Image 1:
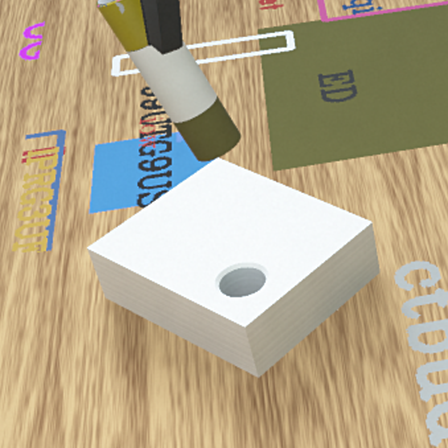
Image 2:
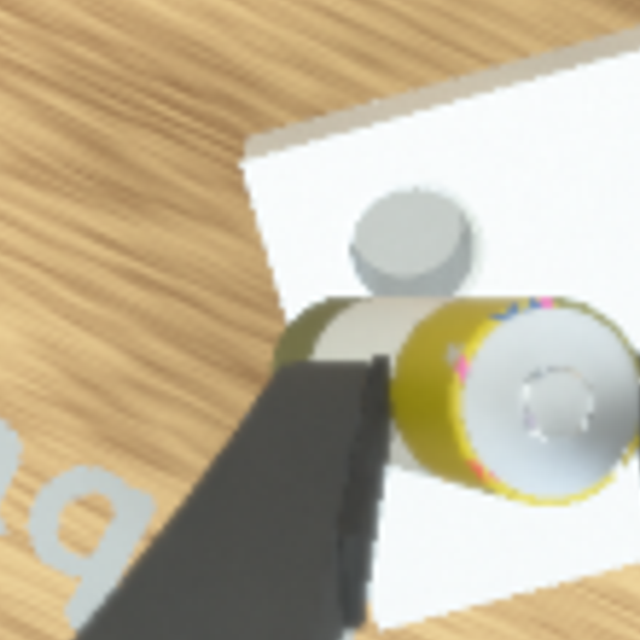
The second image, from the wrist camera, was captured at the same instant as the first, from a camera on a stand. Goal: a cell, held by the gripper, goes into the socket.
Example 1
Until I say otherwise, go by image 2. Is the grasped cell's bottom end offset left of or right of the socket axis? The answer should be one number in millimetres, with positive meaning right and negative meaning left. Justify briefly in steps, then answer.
Tip at [344, 373], socket at [412, 251]
Gap along the axis ≈ 54.6 mm
Pushed straight in, it lands at [338, 254]
Its miss has a component of 73.9 px left
Scale that way ≈ 8.4 px/mm
Offset = 73.9 / 8.4 = 8.8 mm
Answer: -8.8

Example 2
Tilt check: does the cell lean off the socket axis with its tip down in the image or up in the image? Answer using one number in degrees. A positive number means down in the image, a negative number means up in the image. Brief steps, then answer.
Tip at [344, 373]
50 mm back along its center line: [552, 402]
If it were straight, that would be at [354, 565]
The difference has a component of 150.3 px up in the image
At about 14.22 px/mm, that's 150.3 / 14.22 = 10.6 mm
Its rear end leans asin(10.6 / 50) = 12° that way, so its tip points down in the image
Answer: 12

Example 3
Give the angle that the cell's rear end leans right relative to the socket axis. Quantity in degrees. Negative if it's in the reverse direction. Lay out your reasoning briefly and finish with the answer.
Tip at [344, 373]
50 mm back along its center line: [552, 402]
If it were straight, that would be at [354, 565]
The difference has a component of 198.5 px right
At about 14.86 px/mm, that's 198.5 / 14.86 = 13.4 mm
Its rear end leans asin(13.4 / 50) = 16° that way, so its tip points left
Answer: 16
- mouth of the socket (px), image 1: [241, 279]
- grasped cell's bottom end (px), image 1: [219, 147]
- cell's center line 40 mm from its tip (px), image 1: [141, 24]
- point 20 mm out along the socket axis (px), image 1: [228, 230]
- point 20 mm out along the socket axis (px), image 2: [421, 287]
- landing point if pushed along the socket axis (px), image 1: [256, 292]
